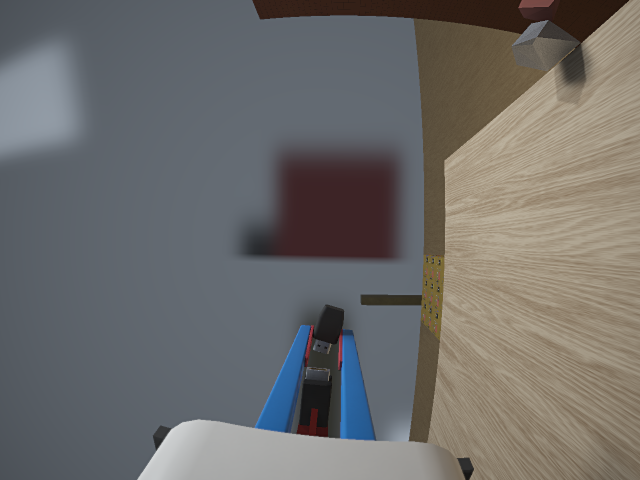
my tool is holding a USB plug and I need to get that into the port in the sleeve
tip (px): x=320, y=351
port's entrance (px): x=318, y=369
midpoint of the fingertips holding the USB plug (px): x=326, y=330
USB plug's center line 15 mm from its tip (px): x=329, y=325
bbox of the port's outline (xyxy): [309, 367, 326, 370]
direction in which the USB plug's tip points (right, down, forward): [-0.29, 0.96, 0.02]
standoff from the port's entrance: 9 mm
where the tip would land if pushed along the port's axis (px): x=318, y=368
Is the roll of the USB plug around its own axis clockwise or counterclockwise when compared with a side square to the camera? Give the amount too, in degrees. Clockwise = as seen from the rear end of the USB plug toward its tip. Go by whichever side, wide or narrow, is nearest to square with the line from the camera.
Unclear from this view: somewhere between 11.0 degrees clockwise and 18.0 degrees counterclockwise. A closer look or another angle would help.
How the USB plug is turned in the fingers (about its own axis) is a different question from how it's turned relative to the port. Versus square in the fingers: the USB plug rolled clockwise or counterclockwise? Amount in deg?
Unclear from this view: somewhere between 7.0 degrees clockwise and 22.0 degrees counterclockwise. A closer look or another angle would help.
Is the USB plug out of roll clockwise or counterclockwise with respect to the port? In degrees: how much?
Hard to tell from this view: somewhere between 3.0 degrees clockwise and 27.0 degrees counterclockwise. A closer look or another angle would help.
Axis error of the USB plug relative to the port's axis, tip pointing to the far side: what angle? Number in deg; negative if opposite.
8.3
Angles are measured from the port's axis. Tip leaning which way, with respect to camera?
Away from the camera.
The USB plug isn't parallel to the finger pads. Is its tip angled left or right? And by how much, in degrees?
left, 11.5 degrees
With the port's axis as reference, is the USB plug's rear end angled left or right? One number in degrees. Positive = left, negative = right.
-11.6
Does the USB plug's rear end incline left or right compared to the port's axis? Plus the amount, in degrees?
right, 11.6 degrees
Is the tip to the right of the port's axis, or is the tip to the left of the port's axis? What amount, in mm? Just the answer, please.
0 mm
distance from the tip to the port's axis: 2 mm
